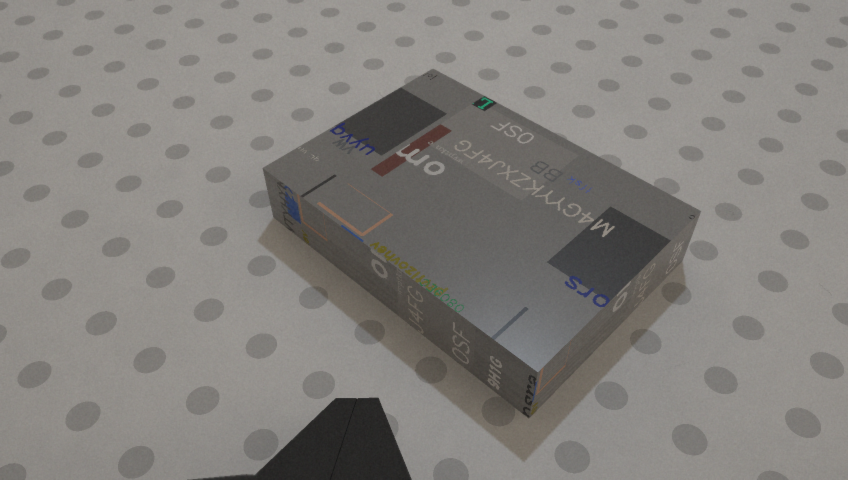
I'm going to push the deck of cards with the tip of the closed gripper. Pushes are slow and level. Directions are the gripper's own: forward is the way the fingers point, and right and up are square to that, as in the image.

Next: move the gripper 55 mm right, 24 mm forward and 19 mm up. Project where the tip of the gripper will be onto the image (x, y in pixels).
(582, 309)

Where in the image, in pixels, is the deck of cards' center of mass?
(472, 214)

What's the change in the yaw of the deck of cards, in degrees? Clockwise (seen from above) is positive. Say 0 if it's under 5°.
-27

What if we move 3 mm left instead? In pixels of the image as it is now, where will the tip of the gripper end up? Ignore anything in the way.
(345, 420)

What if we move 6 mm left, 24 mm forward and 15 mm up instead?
(343, 328)
